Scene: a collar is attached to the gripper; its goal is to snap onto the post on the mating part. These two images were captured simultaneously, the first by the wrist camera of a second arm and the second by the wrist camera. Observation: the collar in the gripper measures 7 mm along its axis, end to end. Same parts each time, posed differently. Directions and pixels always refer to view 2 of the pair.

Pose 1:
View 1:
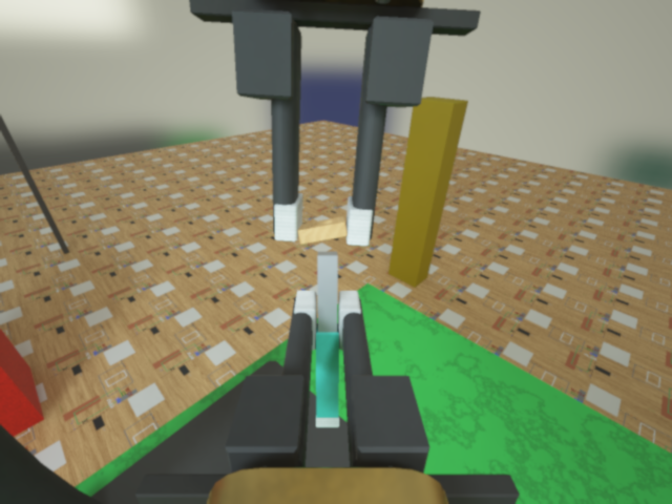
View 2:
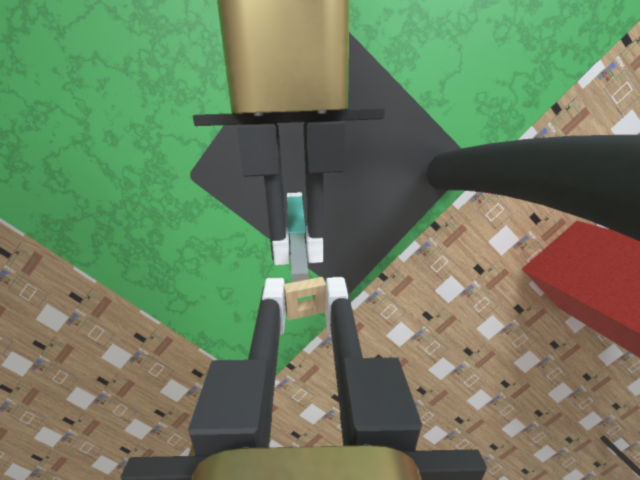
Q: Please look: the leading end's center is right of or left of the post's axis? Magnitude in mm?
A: 1 mm right

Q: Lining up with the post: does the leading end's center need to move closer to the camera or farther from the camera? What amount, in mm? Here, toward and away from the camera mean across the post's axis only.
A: 4 mm closer

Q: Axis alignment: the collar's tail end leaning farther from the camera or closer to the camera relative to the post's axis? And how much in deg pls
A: 0°

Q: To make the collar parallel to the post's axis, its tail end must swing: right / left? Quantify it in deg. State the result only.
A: 10° left

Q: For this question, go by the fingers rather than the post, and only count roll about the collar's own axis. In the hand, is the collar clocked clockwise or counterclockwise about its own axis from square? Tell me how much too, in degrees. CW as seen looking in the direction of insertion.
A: 1° counterclockwise

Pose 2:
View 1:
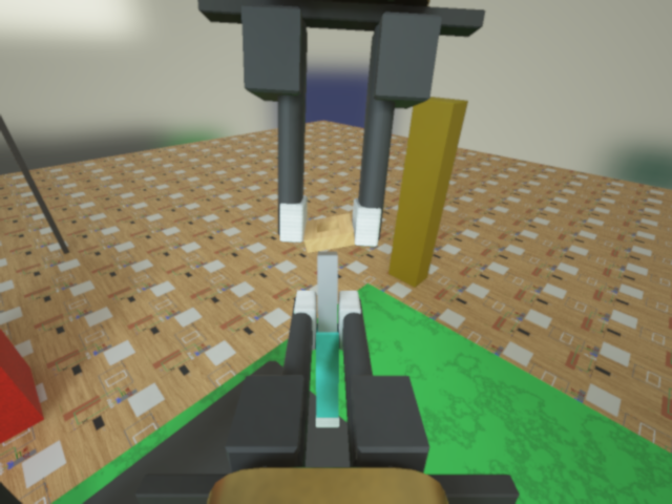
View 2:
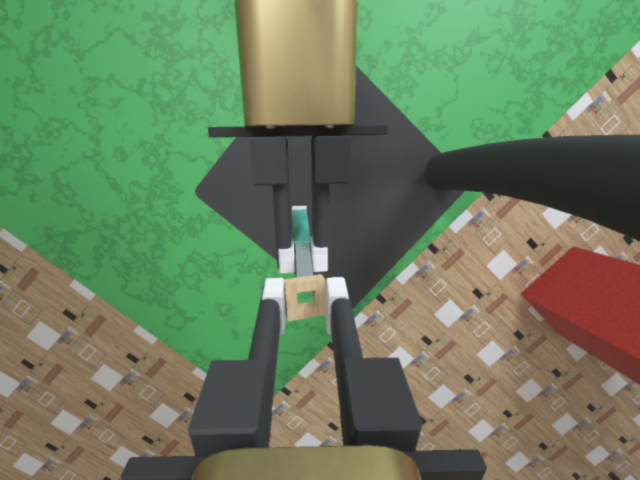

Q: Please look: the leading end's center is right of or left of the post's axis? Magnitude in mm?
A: 1 mm left

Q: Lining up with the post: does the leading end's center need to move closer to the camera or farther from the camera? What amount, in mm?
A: 1 mm farther

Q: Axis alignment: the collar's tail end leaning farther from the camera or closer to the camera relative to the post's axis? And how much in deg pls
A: 15° closer

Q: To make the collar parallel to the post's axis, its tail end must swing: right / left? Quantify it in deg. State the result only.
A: 11° left

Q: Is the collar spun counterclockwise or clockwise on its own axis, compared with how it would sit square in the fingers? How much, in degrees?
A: 2° counterclockwise
